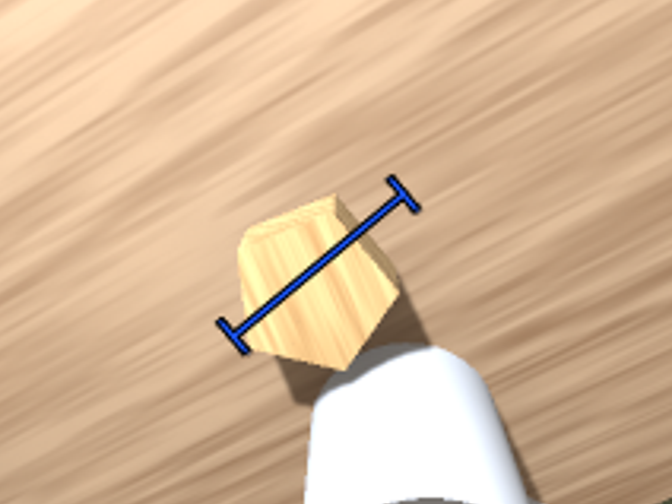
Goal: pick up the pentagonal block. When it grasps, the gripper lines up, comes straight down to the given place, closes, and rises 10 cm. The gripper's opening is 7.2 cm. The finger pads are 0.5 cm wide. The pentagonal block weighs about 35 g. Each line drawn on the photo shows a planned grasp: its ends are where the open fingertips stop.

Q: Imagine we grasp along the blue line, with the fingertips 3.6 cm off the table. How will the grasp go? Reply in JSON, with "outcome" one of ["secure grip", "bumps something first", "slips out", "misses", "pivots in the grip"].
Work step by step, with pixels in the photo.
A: Open fingertips: (233, 336) and (403, 194)
Way in: clear.
Between the pads: nothing. They close 0.7 cm short of it.
Answer: {"outcome": "misses"}
